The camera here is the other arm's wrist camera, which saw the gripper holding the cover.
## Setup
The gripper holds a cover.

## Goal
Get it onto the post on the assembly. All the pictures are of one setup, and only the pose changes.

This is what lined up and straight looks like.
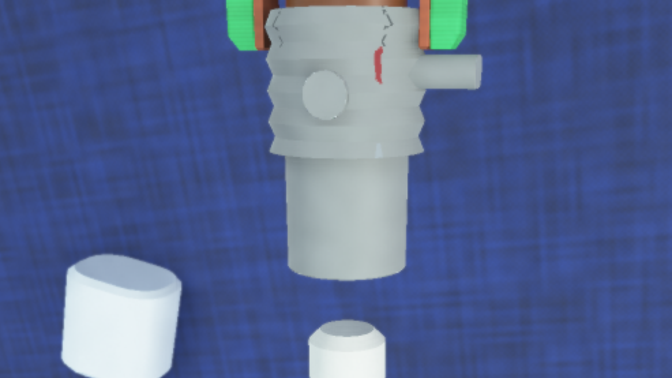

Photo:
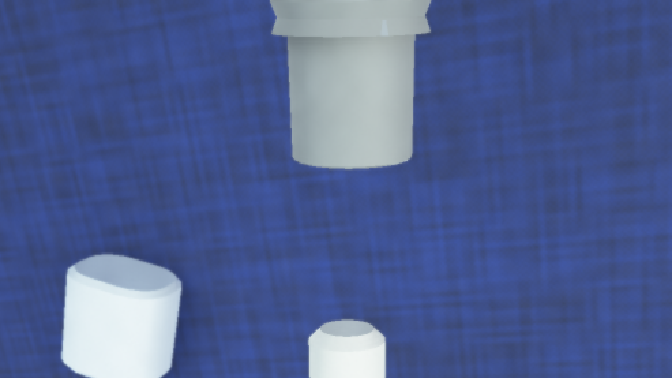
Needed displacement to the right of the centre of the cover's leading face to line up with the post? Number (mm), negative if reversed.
-0.9
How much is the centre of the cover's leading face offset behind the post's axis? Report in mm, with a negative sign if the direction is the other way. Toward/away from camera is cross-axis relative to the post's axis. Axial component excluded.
4.3
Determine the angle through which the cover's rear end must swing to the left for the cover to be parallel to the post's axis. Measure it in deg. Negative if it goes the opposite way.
-1

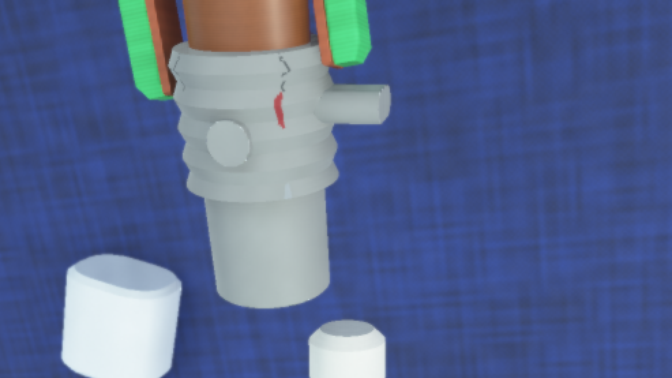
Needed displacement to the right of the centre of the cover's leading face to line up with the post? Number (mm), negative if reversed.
12.7
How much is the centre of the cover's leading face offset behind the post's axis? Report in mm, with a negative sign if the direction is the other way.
3.6
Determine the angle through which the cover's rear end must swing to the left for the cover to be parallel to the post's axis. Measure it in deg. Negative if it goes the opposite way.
-3

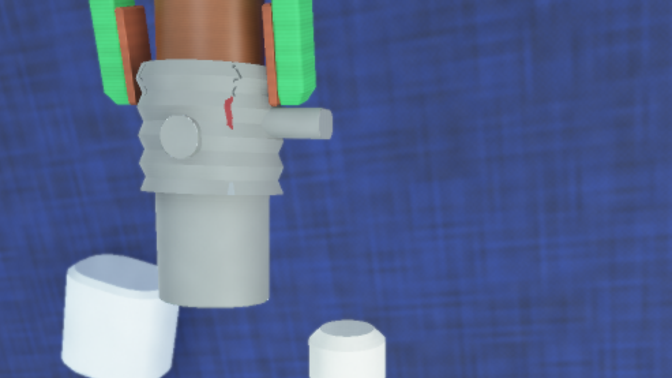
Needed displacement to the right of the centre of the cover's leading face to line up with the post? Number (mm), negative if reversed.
23.4
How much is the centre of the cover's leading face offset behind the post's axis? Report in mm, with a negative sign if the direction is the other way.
9.5
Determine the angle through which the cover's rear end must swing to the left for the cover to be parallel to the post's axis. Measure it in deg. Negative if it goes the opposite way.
2

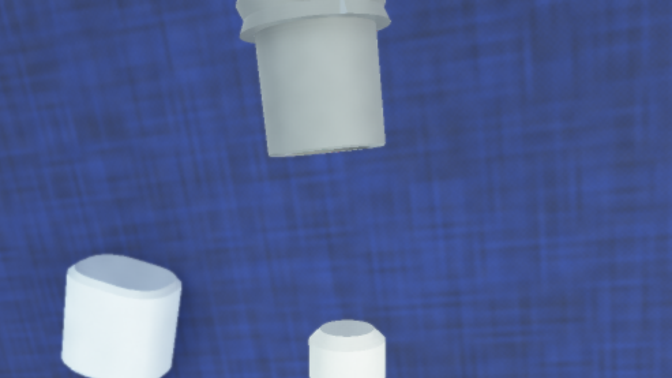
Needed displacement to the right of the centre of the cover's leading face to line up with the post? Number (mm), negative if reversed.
3.2
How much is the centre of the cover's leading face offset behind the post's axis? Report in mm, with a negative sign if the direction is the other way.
6.7
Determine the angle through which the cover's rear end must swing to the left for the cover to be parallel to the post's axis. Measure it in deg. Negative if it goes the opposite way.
-5

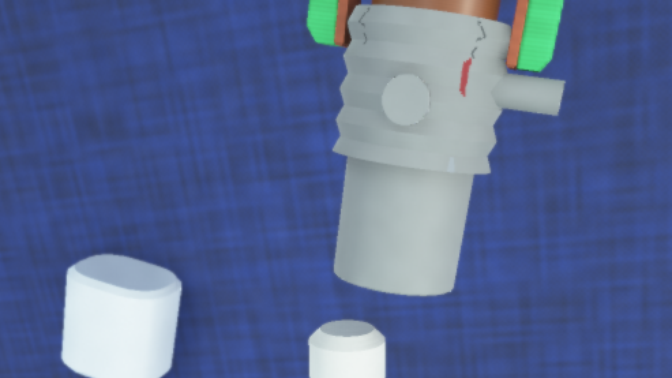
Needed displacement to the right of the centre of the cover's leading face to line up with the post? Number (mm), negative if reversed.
-7.7
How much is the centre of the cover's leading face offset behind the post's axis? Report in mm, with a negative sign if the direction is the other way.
-5.5
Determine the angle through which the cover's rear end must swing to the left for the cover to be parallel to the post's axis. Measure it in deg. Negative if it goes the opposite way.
7

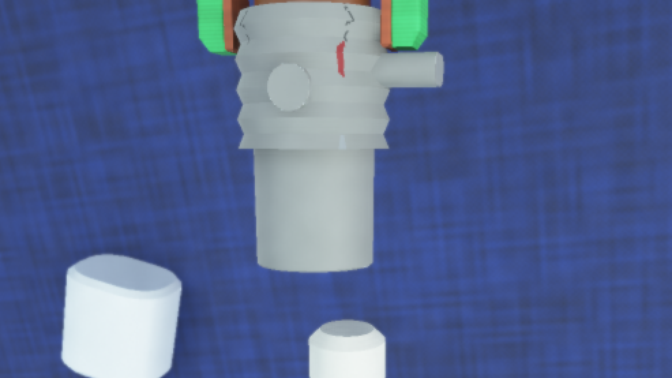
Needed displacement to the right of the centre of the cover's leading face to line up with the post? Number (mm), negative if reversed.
5.4
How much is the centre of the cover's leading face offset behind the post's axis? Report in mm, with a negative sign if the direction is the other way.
2.0
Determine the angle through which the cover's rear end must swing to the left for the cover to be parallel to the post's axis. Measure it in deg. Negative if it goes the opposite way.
0

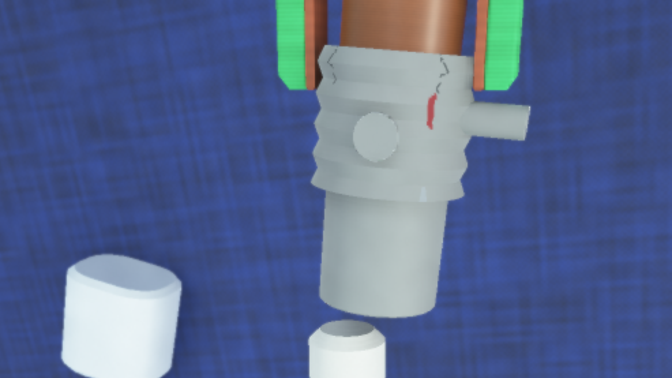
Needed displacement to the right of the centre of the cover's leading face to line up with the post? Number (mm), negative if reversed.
-5.1
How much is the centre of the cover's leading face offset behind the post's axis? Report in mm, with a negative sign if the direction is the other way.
-1.4
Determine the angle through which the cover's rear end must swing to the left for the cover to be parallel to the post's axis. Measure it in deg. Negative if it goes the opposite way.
4
